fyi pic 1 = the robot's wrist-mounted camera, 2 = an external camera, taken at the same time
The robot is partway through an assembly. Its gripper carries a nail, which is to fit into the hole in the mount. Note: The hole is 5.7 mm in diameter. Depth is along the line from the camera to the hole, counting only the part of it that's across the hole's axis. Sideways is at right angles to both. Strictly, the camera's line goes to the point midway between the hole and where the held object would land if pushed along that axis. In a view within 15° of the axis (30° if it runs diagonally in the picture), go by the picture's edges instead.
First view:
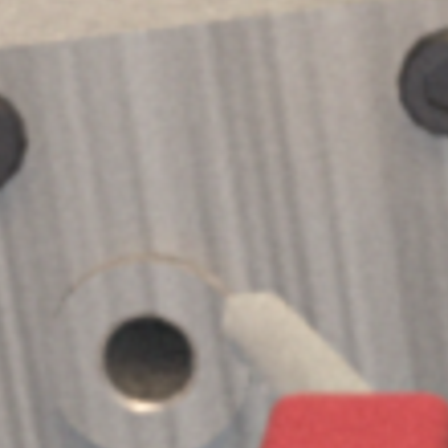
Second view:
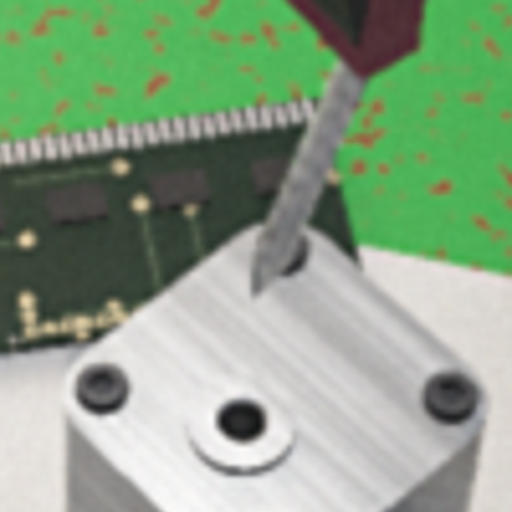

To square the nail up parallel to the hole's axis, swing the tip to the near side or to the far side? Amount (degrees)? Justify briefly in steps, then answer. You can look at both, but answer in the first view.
Tip at (231,300)
10 mm back along its center line: (274,345)
If it were straight, that would be at (213,350)
The difference has a component of 23.4 px to the near side
At about 17.05 px/mm, that's 23.4 / 17.05 = 1.4 mm
Its rear end leans asin(1.4 / 10) = 8° that way, so its tip points to the far side
Answer: Near side, 8 degrees
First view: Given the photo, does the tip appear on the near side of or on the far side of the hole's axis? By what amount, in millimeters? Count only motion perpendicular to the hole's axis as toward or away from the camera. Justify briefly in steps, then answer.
The first view: tip at (231,300), hole at (147,361)
The second view: tip at (253,297), hole at (242,420)
Let g be the gap along the axis, d the offset away from the first view's camera, and s the offset to the right in the first view
s ≈ 3.3 mm
In the first view it looks -5.2 mm out along the axis: 0.32 g + 0.95 d - 0.02 s = -5.2
In the second view it looks 14.5 mm out along the axis: 0.52 g - 0.81 d + 0.26 s = 14.5
Solving: g = 11.7 mm, d = -9.3 mm
Answer: Near side, 9.3 mm
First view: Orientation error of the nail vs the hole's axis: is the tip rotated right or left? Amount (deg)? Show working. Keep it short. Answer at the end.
Tip at (231,300)
10 mm back along its center line: (274,345)
If it were straight, that would be at (213,350)
The difference has a component of 55.5 px right
At about 17.93 px/mm, that's 55.5 / 17.93 = 3.1 mm
Its rear end leans asin(3.1 / 10) = 18° that way, so its tip points left
Answer: Left, 18 degrees
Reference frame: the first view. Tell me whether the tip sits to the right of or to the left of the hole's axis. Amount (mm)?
Right, 3.3 mm
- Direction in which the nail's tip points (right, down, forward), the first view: [-0.34, -0.23, 0.91]
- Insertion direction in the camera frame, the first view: [0.00, -0.25, 0.97]
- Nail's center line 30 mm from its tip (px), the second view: (335,112)
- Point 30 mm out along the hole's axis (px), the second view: (251,280)
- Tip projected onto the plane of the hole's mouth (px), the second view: (249,350)
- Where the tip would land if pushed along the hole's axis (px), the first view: (250,247)
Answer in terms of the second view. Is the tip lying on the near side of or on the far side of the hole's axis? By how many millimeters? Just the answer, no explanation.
Far side, 9.9 mm
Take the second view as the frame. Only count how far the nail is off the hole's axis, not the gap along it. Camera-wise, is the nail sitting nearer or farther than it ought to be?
farther
